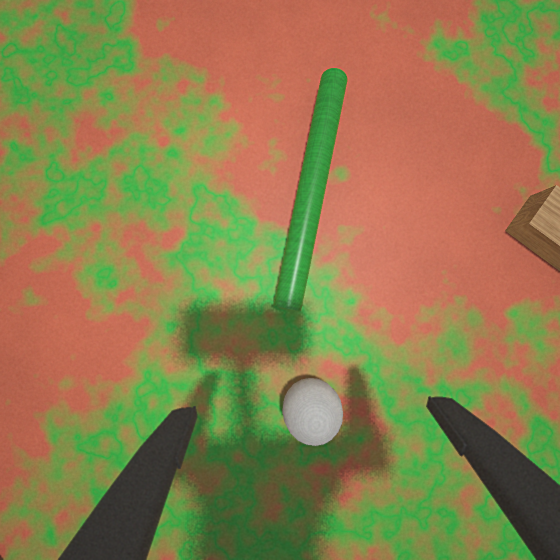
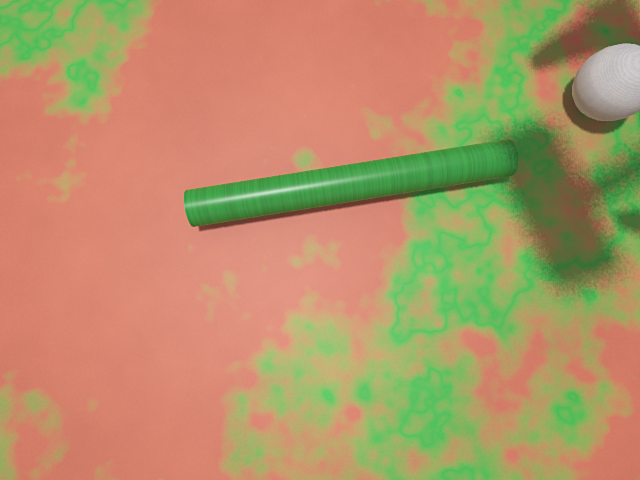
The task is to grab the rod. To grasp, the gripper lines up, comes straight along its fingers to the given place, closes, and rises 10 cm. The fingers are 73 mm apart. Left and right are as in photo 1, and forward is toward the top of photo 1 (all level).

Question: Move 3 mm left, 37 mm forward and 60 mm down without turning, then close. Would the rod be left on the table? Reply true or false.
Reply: false

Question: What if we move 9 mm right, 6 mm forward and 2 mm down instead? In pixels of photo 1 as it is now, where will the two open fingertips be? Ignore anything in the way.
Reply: [226, 389] and [449, 380]

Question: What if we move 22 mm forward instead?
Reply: [198, 339] and [424, 331]

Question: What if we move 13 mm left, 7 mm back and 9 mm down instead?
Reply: [166, 419] and [376, 410]

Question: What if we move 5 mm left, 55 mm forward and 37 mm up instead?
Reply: [114, 190] and [505, 179]
